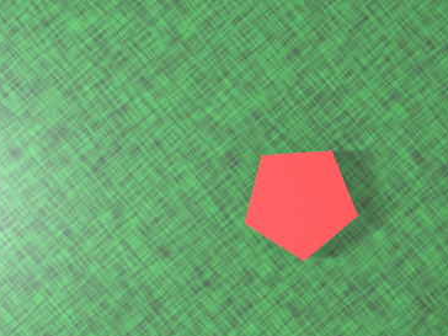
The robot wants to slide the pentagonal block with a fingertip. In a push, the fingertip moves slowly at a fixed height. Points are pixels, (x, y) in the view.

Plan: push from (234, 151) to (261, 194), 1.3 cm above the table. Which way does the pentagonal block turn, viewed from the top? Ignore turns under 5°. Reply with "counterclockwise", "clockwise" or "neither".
counterclockwise

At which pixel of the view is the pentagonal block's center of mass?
(299, 200)

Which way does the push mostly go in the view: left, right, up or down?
down
